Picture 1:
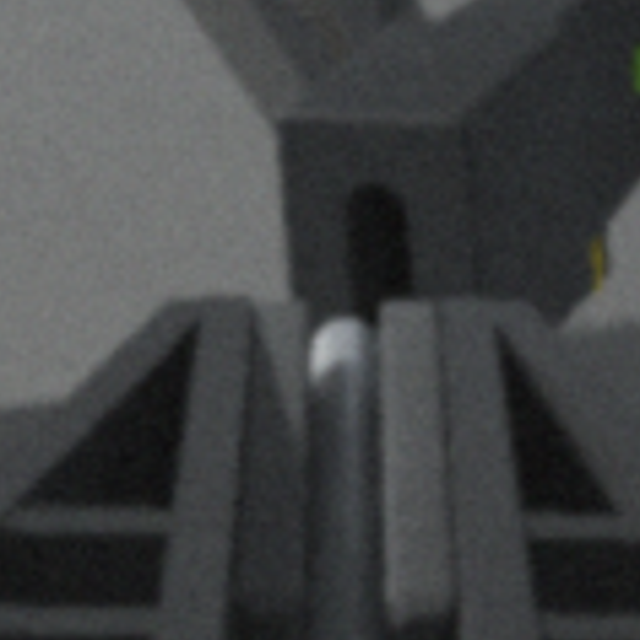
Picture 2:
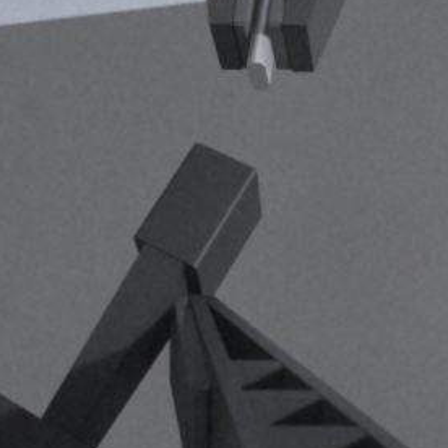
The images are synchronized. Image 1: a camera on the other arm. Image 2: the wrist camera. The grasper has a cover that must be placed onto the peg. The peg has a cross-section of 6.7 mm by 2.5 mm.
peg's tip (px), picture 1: (346, 402)
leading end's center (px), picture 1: (380, 261)
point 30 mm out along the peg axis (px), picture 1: (346, 169)
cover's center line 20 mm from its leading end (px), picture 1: (529, 124)
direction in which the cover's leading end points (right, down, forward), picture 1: [-0.42, 0.21, -0.88]
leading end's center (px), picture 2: (230, 179)
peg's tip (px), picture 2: (258, 76)
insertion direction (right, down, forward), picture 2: [0.22, -0.85, 0.48]
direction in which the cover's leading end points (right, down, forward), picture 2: [0.54, -0.76, 0.35]
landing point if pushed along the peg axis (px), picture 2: (247, 74)
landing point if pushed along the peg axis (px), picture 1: (383, 396)
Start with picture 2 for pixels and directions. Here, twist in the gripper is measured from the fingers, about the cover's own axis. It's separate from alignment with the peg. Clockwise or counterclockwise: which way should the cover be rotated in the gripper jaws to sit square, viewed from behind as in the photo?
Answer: Clockwise
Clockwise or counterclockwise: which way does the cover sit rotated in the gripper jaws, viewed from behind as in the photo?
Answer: Counterclockwise
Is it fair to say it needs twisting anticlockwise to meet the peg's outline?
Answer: Yes
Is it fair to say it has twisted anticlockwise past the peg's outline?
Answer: No
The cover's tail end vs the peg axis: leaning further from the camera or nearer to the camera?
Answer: further
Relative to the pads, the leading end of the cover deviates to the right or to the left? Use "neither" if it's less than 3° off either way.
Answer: right
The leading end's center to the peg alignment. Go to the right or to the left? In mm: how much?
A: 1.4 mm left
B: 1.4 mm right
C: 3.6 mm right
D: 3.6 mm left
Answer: B
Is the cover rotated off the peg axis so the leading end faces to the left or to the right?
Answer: right
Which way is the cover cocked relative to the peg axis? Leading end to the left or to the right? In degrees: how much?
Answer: 21° right
